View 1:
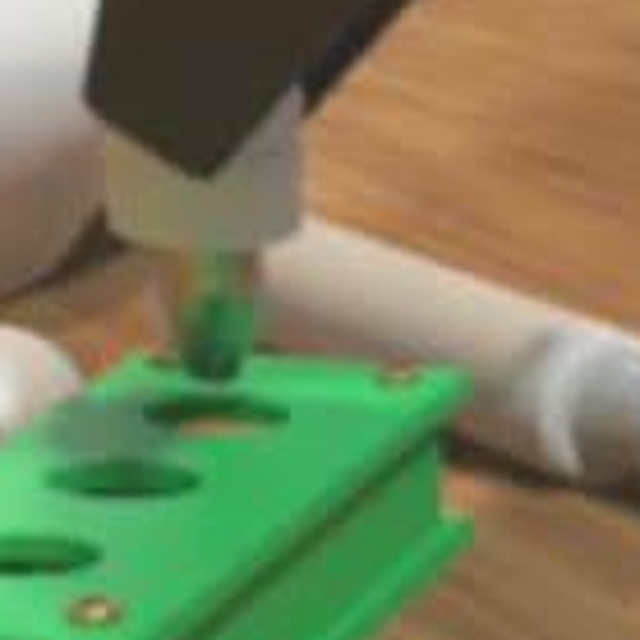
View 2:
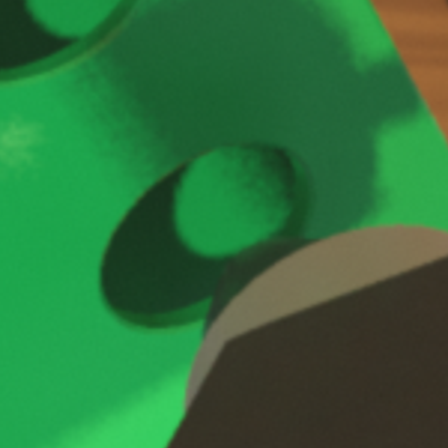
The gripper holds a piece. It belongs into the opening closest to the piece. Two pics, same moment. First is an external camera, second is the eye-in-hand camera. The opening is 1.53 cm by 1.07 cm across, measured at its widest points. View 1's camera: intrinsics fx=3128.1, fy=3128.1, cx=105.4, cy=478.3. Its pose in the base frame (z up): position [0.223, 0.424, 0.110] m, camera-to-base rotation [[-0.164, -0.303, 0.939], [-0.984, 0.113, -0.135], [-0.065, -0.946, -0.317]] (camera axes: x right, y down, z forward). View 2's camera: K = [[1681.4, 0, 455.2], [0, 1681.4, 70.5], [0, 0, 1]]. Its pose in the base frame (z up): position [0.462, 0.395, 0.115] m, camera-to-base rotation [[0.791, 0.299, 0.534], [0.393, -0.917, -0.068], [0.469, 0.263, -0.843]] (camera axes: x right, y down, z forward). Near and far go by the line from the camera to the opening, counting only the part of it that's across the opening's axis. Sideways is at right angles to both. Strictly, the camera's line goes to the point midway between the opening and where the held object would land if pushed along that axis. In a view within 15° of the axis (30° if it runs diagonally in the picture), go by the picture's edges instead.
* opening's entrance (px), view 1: (215, 413)
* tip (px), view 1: (210, 375)
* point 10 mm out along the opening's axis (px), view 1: (210, 314)
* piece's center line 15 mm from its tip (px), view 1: (205, 229)
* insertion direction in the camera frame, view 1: [0.07, 0.95, 0.32]
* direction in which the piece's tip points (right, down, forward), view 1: [0.04, 0.94, 0.35]
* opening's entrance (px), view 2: (209, 238)
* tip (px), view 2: (267, 269)
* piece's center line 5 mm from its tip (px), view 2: (294, 299)
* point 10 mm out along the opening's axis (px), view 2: (267, 296)
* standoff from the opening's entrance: 2.9 mm
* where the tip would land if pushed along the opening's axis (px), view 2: (250, 253)
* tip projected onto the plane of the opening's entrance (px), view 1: (211, 403)
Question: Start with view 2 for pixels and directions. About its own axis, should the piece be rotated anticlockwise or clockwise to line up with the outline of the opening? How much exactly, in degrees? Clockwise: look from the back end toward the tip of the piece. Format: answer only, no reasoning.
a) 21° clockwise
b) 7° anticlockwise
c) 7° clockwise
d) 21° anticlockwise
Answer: d
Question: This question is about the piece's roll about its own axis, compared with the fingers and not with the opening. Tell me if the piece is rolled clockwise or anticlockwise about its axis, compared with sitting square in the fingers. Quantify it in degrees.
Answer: clockwise, 21°
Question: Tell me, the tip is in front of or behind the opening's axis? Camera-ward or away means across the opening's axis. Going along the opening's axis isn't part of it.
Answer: behind
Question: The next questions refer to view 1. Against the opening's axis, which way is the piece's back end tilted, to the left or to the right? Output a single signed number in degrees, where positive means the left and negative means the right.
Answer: -1
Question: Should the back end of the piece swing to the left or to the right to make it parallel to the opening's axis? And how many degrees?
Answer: left, 1°
